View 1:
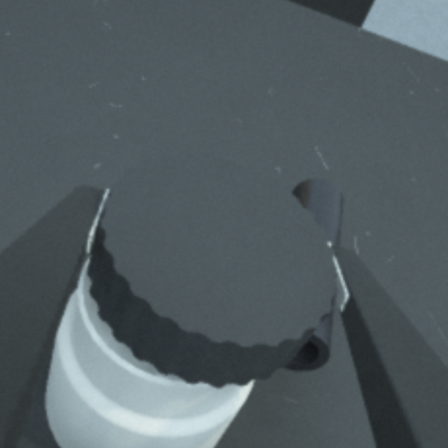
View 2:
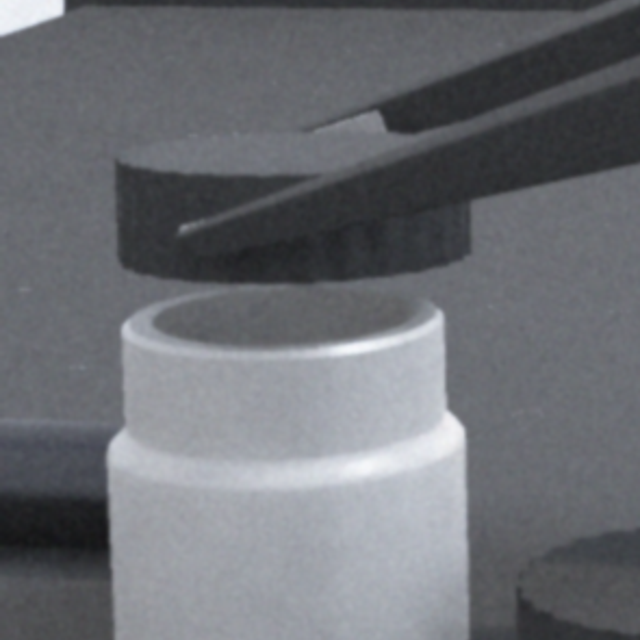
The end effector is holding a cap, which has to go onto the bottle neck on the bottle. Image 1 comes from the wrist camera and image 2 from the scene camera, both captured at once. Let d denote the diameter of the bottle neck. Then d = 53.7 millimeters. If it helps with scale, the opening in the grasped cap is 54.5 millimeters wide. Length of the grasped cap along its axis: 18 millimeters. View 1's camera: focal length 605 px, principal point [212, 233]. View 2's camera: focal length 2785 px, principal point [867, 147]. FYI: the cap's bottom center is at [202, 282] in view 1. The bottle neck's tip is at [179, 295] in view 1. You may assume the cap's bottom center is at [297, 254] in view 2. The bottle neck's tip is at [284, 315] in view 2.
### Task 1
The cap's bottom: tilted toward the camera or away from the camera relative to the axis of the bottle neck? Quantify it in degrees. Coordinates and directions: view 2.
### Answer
Toward, 2°
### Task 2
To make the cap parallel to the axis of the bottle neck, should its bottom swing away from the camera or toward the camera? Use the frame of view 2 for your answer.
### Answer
Away
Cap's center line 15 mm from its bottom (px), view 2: [295, 168]
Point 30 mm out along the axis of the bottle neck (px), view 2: [278, 142]
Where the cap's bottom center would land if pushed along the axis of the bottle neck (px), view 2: [299, 310]
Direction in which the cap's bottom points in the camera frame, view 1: [-0.32, 0.65, 0.69]
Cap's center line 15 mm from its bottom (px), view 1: [221, 245]
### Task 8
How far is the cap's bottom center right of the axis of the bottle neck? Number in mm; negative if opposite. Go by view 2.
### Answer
2.5
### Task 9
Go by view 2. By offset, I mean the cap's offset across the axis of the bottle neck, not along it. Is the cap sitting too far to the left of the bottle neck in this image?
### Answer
No
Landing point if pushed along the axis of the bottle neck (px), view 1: [192, 304]
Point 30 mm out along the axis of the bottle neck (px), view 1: [210, 220]
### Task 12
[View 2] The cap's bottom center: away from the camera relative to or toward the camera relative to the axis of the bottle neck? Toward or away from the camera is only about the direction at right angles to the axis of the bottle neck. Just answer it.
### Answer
Away
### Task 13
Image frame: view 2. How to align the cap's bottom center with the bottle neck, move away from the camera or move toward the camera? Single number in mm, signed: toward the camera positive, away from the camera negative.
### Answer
3.6
